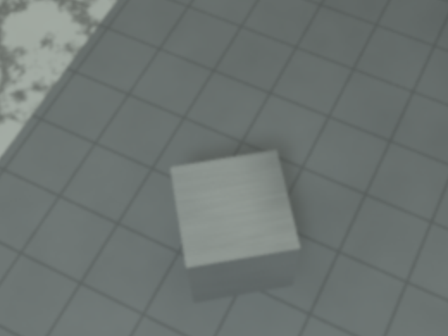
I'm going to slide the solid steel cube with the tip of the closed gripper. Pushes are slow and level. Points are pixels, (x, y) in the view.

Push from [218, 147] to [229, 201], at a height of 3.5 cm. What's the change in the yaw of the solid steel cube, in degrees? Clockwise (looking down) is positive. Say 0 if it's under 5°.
0
